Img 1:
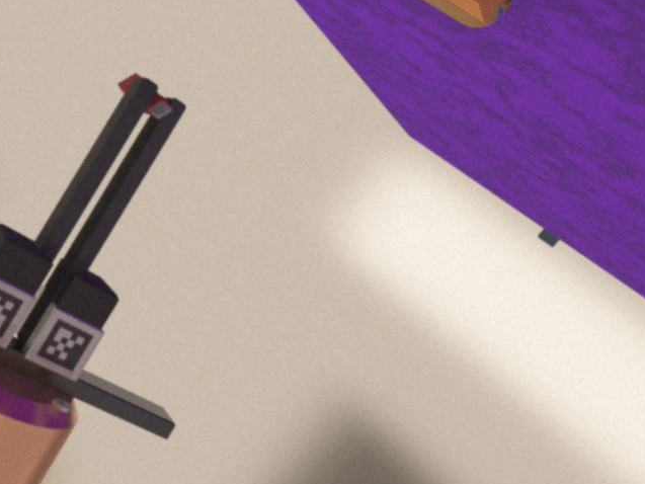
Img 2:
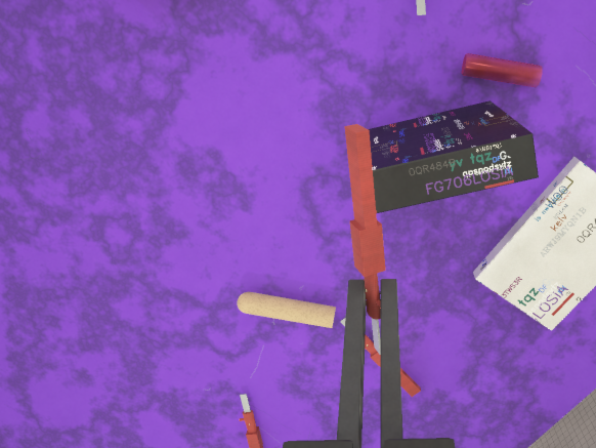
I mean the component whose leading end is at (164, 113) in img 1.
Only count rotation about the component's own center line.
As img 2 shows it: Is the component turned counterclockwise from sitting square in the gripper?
yes

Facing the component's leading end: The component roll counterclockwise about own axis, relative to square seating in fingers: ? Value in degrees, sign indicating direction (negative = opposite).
-25

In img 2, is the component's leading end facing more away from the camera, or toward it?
away

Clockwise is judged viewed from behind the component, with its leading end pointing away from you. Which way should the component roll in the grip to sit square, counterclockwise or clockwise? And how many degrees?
25° clockwise

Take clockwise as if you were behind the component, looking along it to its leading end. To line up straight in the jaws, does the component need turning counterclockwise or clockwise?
clockwise
